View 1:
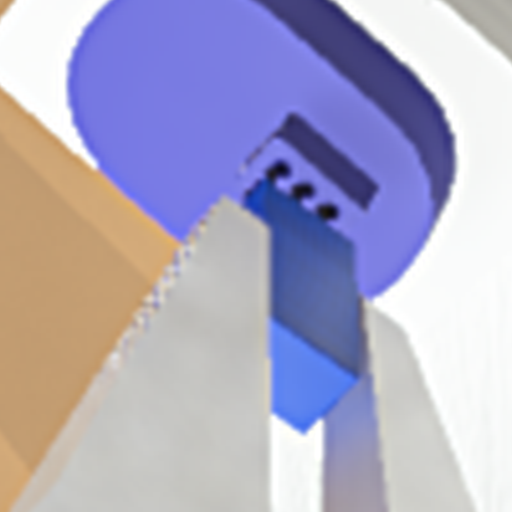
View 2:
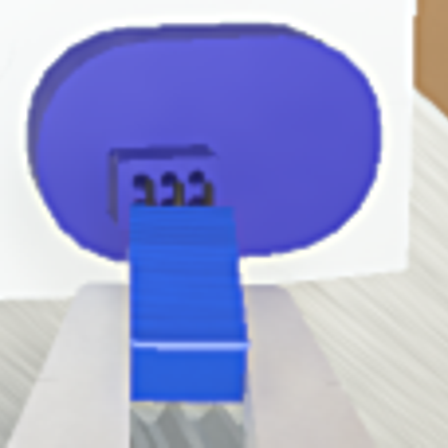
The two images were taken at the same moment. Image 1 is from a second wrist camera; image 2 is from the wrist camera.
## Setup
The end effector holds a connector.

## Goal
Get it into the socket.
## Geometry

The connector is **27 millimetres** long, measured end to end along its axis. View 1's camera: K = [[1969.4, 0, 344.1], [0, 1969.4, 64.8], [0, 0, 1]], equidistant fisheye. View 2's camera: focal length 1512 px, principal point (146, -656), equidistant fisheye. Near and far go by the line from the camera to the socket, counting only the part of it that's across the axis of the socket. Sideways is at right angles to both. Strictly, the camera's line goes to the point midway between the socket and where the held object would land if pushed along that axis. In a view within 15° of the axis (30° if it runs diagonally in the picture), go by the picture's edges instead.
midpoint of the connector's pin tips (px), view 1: (285, 202)
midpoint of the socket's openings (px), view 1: (295, 200)
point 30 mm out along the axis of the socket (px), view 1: (157, 410)
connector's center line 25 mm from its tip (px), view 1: (282, 357)
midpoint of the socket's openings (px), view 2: (168, 193)
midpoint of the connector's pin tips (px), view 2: (178, 196)
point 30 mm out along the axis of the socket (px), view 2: (260, 303)
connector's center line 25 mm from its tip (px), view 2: (186, 358)
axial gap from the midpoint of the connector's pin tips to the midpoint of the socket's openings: 1.1 mm
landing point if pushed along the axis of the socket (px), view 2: (175, 192)
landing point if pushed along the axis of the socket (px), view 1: (290, 195)
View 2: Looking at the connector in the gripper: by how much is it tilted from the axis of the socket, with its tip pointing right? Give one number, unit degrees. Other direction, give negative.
11
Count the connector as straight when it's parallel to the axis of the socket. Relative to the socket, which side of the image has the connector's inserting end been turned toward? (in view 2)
Right
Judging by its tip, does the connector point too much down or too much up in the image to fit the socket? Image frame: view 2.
up
